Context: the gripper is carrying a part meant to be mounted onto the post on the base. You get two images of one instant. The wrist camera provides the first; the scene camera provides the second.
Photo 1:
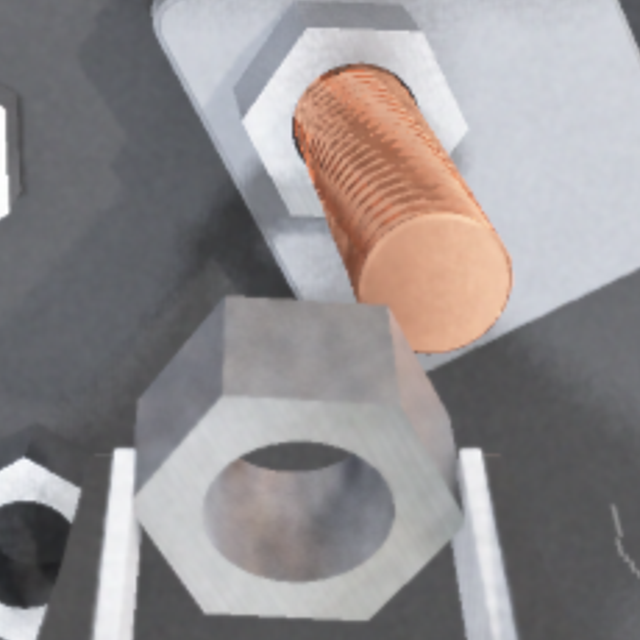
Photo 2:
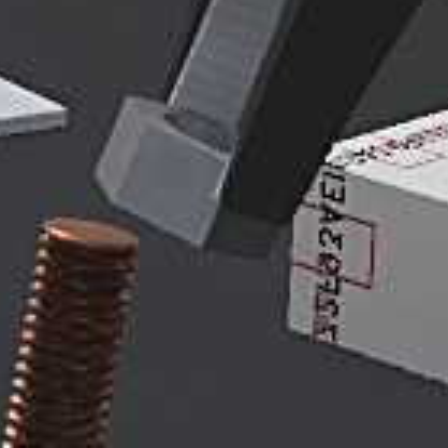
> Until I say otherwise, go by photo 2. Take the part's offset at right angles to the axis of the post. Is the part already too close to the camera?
Yes

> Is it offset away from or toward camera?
Toward

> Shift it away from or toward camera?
Away

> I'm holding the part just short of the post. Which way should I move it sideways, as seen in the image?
Left.

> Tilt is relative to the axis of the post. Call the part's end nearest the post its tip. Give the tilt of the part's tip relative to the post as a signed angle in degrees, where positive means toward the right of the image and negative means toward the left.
-13°

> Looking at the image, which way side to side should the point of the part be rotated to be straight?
Right

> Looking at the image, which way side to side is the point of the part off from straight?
Left

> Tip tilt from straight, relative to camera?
2° away from the camera.

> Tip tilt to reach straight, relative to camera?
2° toward the camera.

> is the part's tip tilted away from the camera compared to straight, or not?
yes
